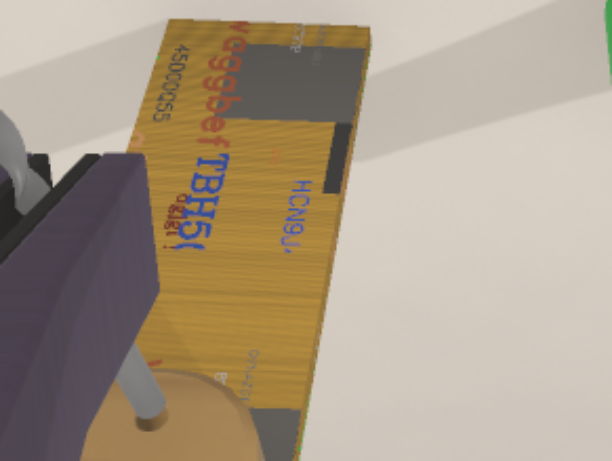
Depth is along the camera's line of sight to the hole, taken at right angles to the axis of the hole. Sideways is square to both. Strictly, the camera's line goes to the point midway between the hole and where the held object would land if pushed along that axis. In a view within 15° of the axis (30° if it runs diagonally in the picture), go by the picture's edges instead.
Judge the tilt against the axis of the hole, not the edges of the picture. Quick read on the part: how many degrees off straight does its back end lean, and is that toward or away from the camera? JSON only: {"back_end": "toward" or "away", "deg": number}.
{"back_end": "away", "deg": 5}
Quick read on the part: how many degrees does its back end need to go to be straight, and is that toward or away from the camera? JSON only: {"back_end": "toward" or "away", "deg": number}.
{"back_end": "toward", "deg": 5}
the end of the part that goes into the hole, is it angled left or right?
right
